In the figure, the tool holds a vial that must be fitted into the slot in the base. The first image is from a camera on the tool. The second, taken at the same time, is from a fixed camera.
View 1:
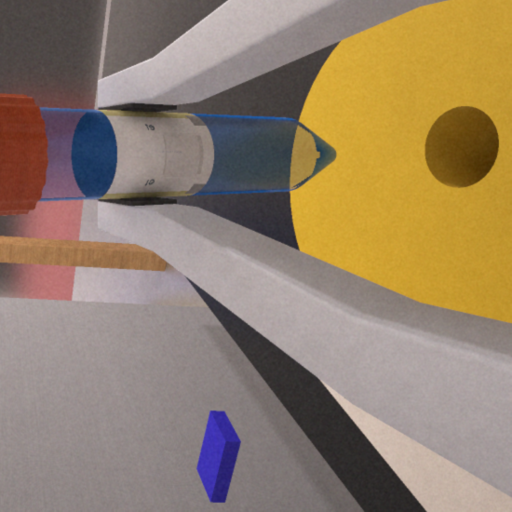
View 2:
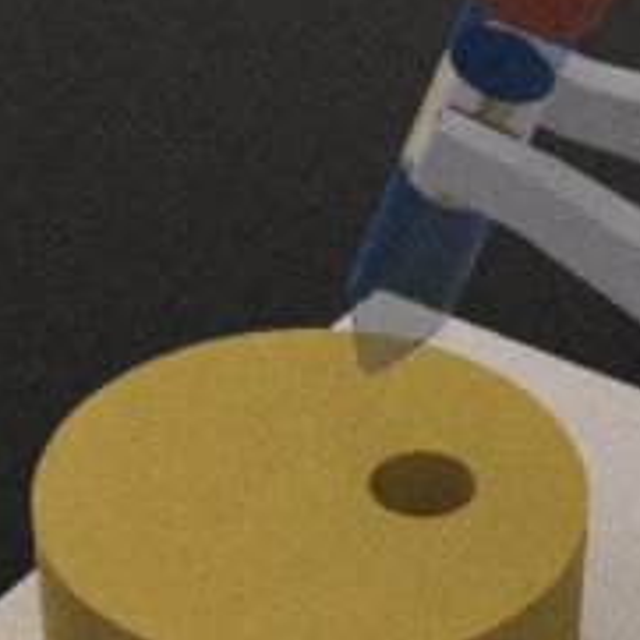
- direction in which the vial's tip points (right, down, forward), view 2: [-0.29, 0.58, 0.76]
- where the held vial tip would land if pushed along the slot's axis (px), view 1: (426, 162)
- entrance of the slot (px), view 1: (459, 146)
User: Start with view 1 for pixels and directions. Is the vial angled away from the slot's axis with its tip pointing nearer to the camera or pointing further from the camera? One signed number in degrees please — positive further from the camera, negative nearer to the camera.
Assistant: 19
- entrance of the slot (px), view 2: (422, 484)
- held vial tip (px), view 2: (369, 365)
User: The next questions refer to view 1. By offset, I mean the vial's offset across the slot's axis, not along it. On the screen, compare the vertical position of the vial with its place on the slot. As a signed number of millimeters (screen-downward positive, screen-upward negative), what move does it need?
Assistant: -5.3 mm
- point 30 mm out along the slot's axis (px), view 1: (361, 139)
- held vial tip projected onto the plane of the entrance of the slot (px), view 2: (369, 487)
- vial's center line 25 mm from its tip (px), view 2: (406, 281)
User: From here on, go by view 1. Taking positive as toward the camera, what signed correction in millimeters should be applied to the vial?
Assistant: +10.5 mm
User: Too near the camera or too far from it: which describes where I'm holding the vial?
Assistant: Too far from it.
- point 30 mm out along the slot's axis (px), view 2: (425, 370)
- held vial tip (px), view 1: (328, 154)
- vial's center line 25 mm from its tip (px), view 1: (268, 154)
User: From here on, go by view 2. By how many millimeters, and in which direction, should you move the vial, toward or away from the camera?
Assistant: 1.5 mm away from the camera
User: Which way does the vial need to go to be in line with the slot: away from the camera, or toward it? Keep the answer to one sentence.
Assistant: It needs to go away from the camera.
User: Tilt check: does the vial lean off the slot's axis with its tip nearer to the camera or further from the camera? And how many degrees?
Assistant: 9 degrees further
